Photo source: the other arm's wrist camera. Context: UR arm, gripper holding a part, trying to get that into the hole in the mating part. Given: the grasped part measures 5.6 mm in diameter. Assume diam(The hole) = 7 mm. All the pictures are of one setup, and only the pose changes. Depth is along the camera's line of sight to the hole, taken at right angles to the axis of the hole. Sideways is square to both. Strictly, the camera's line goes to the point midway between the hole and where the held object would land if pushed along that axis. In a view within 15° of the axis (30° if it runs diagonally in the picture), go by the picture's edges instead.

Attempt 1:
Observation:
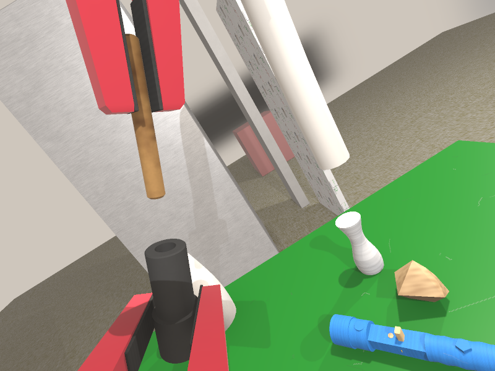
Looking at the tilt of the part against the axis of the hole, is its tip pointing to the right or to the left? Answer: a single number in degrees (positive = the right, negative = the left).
0
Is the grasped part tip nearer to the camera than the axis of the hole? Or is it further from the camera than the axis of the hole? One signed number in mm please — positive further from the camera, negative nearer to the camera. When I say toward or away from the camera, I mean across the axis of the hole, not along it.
-0.6
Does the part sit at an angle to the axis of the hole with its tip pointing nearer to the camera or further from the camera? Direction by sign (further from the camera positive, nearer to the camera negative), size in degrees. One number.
0
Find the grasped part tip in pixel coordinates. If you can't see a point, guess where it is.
(156, 197)
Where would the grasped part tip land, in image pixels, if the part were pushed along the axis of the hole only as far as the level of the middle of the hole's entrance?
(165, 247)

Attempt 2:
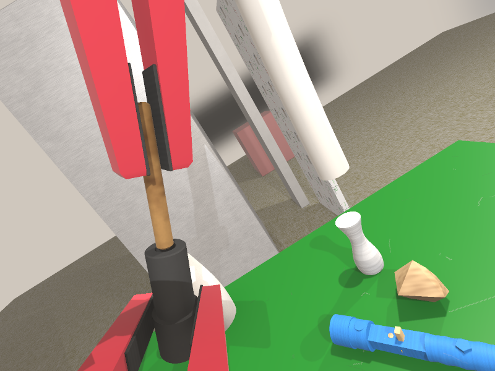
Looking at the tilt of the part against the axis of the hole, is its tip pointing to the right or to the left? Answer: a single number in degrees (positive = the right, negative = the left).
0
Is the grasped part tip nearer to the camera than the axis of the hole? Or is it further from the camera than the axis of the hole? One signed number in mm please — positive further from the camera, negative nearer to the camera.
0.0
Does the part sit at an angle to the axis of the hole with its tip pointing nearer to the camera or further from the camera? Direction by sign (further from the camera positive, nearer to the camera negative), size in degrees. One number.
0
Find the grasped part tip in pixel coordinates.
(165, 246)
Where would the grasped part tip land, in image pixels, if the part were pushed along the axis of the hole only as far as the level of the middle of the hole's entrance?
(165, 247)

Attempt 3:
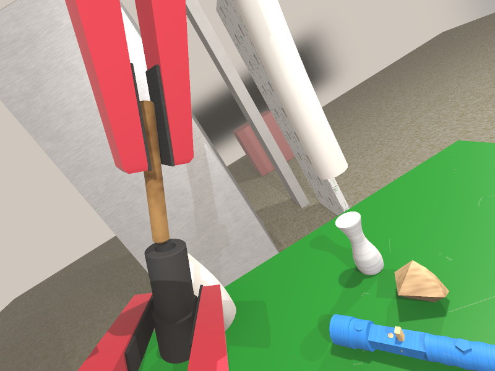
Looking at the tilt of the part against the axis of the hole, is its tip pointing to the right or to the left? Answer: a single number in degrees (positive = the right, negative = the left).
-3
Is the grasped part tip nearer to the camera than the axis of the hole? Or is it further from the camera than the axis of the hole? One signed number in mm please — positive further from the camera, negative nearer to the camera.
3.5
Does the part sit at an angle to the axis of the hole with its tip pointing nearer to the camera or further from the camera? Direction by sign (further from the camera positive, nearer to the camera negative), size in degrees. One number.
-1
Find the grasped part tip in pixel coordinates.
(161, 241)
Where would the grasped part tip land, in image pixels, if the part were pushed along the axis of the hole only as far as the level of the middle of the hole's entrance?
(161, 243)

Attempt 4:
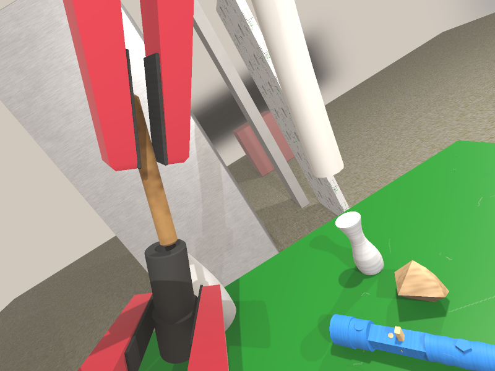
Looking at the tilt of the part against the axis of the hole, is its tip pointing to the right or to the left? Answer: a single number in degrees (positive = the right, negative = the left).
5
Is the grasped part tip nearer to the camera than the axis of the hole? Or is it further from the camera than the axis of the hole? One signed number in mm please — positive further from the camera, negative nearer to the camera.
-3.9
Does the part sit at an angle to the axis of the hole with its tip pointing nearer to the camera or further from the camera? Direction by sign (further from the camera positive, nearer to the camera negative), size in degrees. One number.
-6
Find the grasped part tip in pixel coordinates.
(169, 243)
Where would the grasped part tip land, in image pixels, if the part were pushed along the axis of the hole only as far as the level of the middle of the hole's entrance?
(170, 251)

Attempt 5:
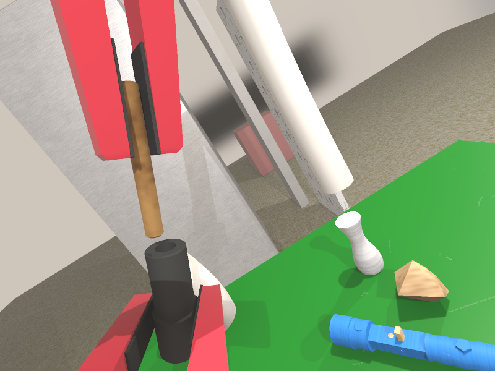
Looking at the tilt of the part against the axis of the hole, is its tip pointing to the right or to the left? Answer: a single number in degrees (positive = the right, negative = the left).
0
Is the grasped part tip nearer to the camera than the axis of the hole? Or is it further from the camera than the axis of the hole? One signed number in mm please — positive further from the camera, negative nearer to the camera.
-1.5
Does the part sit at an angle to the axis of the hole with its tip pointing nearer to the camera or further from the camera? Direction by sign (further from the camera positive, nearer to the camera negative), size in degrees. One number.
2
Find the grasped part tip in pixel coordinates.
(155, 235)
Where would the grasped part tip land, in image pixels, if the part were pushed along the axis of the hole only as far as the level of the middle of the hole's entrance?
(158, 250)

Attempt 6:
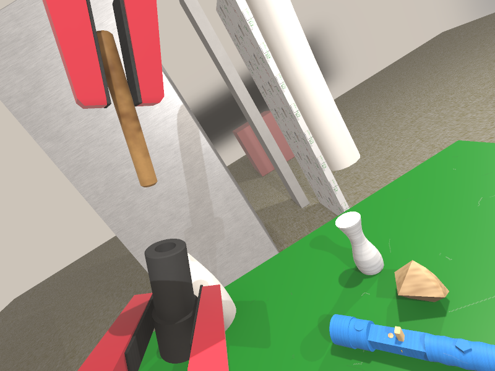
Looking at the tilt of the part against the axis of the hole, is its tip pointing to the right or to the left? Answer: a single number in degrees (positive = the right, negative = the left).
7
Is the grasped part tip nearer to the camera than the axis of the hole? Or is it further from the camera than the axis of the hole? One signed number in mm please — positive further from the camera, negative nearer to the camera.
6.9
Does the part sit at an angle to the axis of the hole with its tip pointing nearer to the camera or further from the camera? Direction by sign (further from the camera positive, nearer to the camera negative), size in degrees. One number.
2
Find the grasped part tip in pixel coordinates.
(149, 185)
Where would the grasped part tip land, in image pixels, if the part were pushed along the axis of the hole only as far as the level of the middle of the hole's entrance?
(159, 240)

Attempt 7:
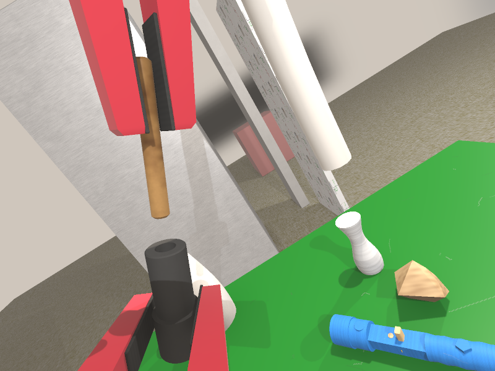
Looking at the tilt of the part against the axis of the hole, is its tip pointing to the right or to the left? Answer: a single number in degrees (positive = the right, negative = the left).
-2
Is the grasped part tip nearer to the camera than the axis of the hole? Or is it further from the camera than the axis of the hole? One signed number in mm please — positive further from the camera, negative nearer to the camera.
-3.1
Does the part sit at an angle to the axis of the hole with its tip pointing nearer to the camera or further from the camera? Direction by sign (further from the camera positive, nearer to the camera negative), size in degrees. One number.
-2
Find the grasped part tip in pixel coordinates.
(161, 216)
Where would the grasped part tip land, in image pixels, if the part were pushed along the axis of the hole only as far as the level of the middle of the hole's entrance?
(167, 250)

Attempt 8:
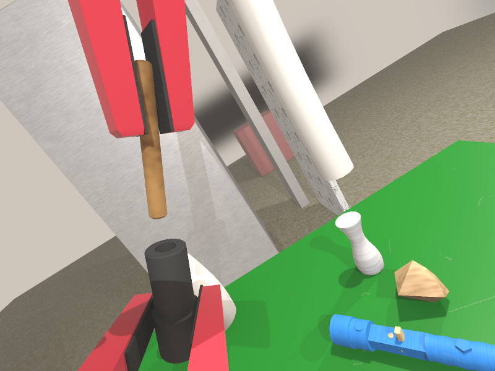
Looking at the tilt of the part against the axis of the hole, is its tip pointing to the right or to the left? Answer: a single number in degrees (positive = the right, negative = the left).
-4
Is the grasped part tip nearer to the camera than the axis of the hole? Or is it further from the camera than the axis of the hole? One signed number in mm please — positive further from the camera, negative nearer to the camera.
-1.4
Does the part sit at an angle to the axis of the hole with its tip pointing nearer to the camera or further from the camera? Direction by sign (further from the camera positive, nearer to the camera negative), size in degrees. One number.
-1
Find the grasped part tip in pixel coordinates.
(158, 217)
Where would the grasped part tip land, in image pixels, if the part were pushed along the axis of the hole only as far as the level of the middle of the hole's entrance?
(164, 249)
